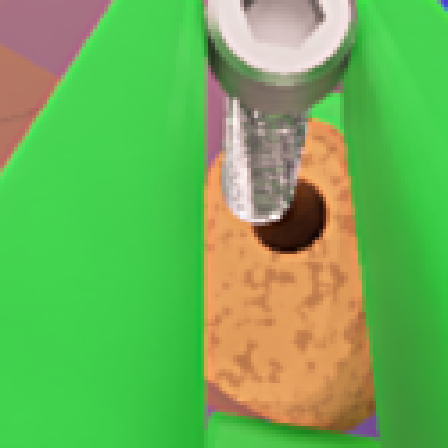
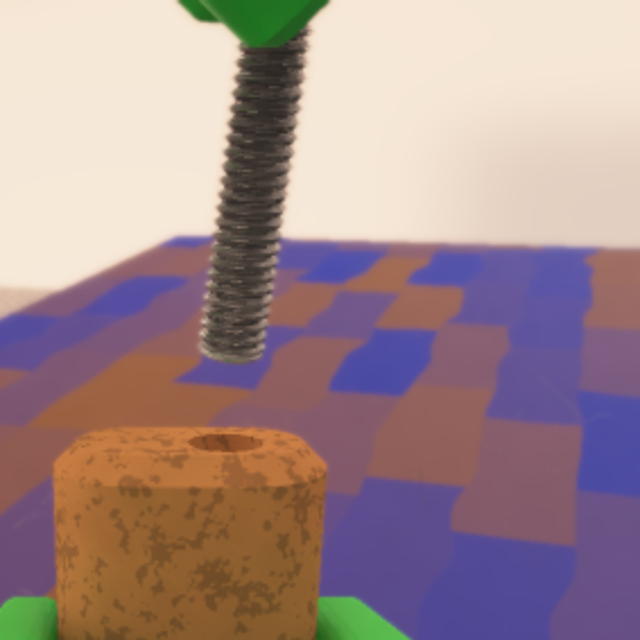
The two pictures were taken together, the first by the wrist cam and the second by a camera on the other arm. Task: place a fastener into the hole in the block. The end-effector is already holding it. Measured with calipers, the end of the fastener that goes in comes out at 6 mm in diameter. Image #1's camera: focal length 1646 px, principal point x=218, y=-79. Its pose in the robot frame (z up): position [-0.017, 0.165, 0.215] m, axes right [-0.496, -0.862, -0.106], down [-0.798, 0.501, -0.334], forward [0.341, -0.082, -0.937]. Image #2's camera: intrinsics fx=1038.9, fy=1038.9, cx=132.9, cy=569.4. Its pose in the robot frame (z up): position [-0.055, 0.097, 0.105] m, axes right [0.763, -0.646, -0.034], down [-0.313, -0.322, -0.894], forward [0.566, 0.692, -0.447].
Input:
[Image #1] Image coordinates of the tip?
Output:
x=257, y=188
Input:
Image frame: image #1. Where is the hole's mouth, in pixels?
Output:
x=288, y=215
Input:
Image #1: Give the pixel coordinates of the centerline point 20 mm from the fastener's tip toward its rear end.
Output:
x=268, y=109
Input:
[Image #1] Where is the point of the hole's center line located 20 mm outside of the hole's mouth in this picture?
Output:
x=246, y=157
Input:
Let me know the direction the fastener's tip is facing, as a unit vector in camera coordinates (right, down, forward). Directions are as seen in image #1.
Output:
[-0.02, 0.43, 0.90]
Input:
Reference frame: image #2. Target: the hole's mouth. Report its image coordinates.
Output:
x=225, y=442
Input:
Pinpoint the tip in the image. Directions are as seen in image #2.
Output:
x=230, y=352
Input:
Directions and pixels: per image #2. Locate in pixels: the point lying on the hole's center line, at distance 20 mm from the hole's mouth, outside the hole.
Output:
x=233, y=208
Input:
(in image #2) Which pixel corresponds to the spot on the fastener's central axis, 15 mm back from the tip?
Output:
x=255, y=176
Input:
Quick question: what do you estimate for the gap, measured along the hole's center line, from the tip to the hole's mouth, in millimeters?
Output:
8
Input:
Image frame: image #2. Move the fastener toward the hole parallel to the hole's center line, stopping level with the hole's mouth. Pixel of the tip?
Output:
x=227, y=438
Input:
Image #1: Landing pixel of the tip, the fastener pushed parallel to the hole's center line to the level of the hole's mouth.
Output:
x=273, y=209
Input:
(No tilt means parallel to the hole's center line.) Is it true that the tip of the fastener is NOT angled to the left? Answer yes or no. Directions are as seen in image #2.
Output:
no
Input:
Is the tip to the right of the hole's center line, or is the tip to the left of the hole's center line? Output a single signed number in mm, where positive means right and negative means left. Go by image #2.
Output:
0
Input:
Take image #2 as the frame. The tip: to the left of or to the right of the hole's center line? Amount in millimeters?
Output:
0 mm
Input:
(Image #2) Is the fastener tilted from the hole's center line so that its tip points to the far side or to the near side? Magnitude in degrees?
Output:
11° to the far side
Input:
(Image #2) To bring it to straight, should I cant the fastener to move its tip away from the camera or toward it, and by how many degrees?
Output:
Tip toward the camera, 11°
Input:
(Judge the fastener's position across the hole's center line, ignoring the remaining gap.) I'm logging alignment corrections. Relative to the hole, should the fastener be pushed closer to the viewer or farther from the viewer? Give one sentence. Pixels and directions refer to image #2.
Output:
It should be pushed closer to the viewer.
